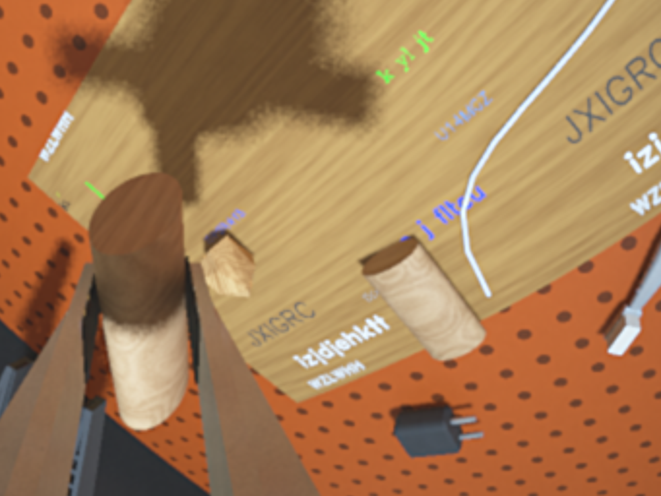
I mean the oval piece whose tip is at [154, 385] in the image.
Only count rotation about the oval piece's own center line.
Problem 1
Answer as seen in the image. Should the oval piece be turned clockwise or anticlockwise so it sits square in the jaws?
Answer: anticlockwise

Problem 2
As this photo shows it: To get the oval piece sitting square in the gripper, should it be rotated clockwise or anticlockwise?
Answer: anticlockwise

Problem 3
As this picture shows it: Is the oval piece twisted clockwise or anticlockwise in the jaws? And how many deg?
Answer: 21° clockwise
